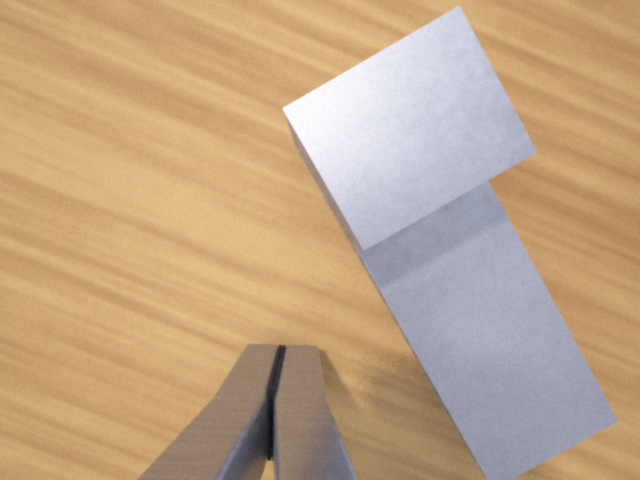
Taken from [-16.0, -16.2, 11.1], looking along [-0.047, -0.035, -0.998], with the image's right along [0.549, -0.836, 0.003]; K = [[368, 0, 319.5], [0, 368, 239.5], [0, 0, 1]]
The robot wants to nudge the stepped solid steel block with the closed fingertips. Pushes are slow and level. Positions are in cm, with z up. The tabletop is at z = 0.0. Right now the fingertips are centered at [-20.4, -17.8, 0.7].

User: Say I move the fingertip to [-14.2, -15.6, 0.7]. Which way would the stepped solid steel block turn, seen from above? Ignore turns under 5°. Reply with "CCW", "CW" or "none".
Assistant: CW

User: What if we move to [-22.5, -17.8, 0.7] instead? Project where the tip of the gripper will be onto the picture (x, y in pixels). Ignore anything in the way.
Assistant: [243, 432]

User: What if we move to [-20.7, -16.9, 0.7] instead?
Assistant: [251, 365]

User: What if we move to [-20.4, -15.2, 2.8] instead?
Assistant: [178, 354]
